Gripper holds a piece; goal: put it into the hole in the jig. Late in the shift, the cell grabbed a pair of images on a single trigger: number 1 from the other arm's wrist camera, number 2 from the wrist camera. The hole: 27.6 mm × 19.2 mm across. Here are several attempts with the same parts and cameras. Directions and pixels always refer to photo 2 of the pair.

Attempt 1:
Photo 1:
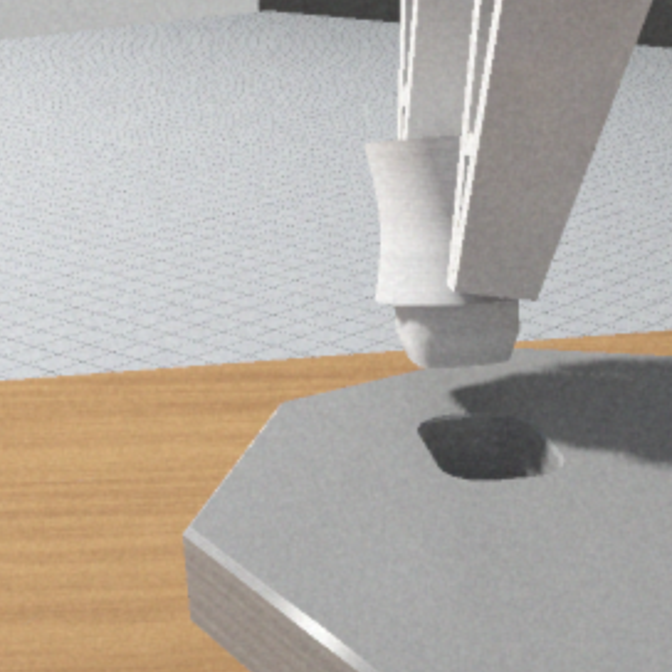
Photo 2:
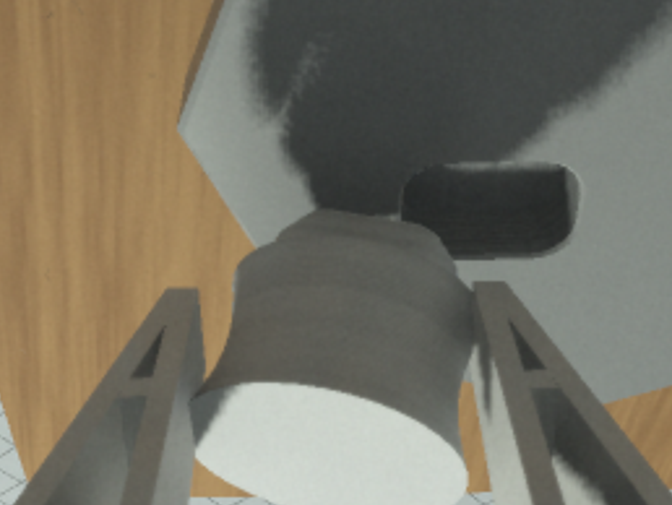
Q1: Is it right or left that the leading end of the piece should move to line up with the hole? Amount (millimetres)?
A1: right, 19.2 mm

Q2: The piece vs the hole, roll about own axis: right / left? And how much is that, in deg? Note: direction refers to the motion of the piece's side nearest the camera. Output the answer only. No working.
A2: right, 3°

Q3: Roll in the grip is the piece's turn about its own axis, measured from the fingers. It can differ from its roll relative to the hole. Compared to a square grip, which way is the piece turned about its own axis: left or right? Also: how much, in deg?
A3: right, 3°

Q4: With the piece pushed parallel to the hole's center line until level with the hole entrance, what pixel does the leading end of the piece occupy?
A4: (366, 217)

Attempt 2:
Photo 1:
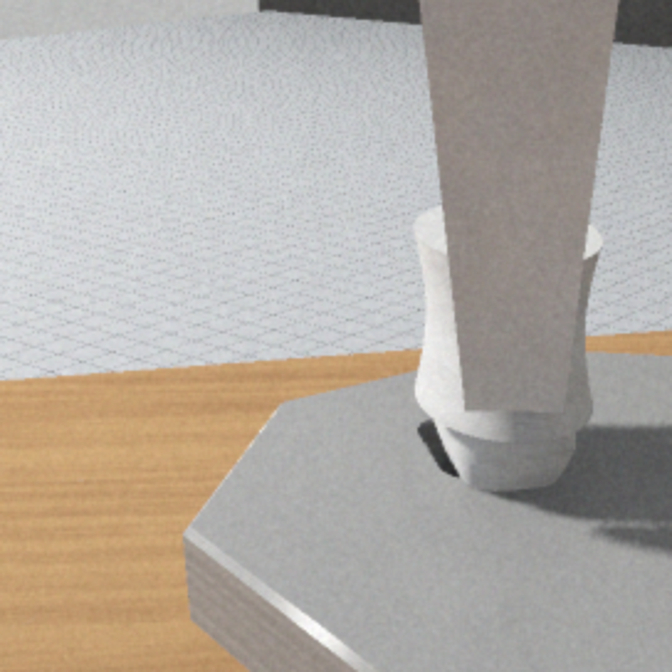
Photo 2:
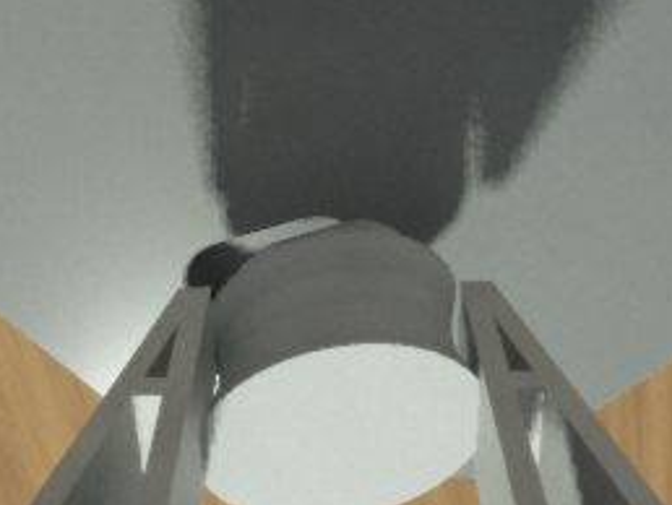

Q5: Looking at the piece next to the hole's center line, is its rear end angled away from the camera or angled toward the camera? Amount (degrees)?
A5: toward, 1°

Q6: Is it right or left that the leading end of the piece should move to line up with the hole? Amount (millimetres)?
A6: left, 7.3 mm

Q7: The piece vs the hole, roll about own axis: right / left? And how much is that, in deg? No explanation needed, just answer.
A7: right, 1°

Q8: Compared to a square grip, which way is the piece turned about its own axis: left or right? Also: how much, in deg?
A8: left, 16°

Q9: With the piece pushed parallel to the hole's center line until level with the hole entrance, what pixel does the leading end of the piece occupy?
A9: (327, 270)

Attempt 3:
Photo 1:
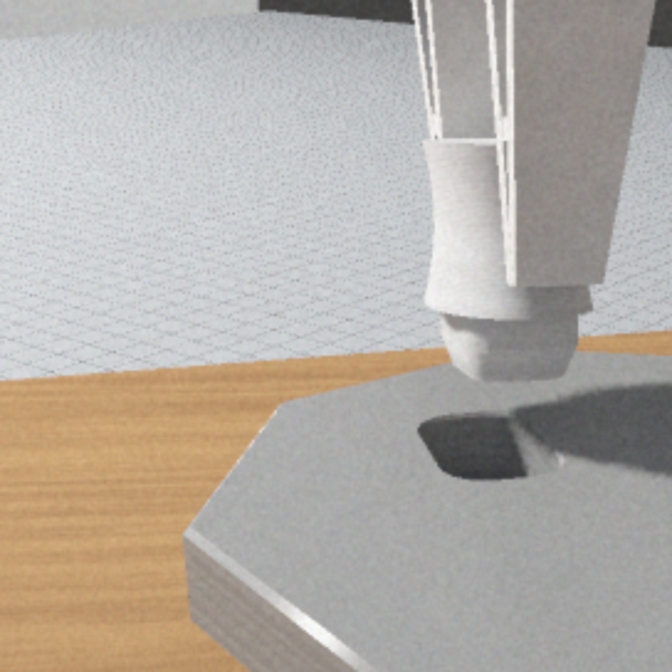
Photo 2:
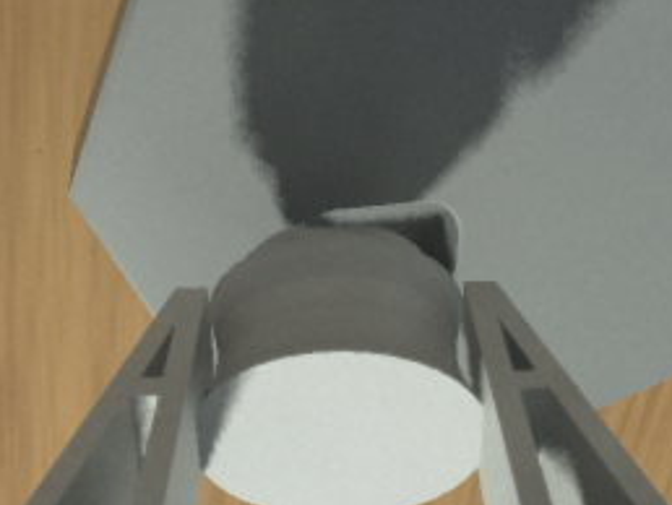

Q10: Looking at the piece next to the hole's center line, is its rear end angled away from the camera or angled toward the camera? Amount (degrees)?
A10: toward, 4°

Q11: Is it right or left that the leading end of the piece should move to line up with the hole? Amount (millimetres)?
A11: right, 6.9 mm

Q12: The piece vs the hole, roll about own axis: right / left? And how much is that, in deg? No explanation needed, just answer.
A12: 0°

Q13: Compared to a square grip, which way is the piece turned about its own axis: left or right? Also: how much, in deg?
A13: 0°

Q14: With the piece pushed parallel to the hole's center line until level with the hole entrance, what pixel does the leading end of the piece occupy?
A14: (325, 236)

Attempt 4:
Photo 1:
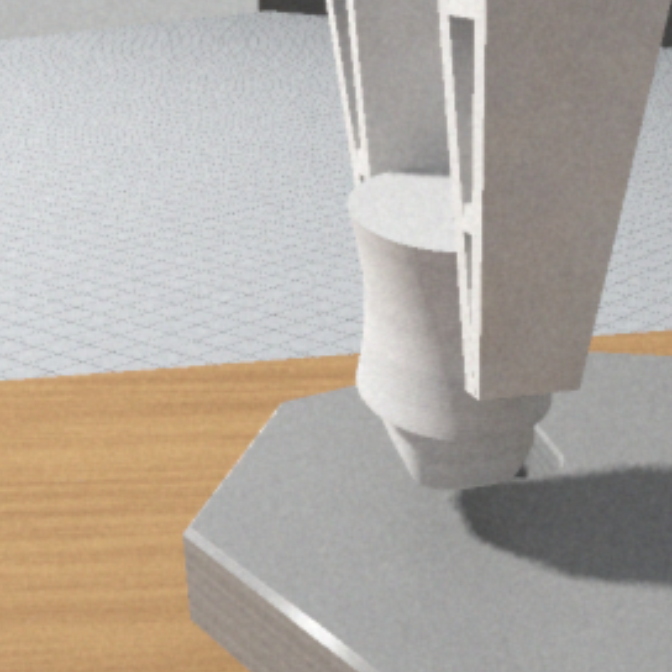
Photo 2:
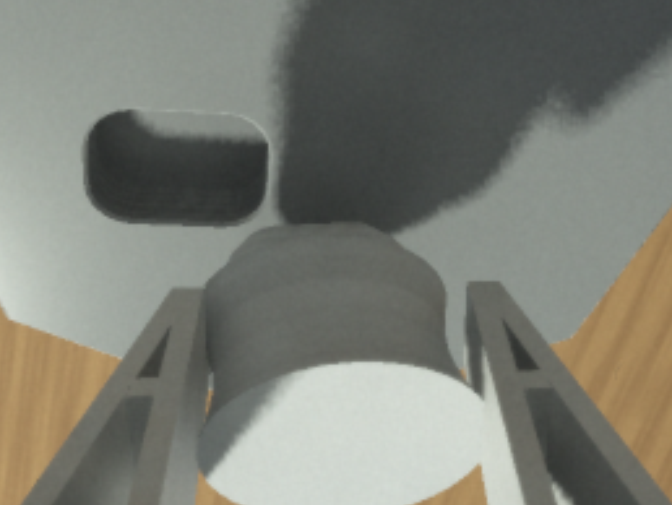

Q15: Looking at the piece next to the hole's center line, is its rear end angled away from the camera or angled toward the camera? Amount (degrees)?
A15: away, 2°

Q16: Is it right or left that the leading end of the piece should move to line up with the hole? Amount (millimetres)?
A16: left, 21.0 mm

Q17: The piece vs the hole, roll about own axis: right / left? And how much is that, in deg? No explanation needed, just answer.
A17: left, 3°

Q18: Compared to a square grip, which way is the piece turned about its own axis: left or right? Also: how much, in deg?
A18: right, 3°

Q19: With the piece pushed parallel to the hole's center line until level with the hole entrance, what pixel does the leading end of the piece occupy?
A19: (310, 235)
